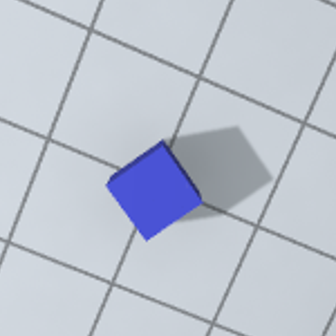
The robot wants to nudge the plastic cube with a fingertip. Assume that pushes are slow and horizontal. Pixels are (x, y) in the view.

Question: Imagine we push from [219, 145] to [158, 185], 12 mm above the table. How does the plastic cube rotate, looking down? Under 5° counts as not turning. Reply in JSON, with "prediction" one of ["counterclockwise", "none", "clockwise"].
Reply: {"prediction": "none"}
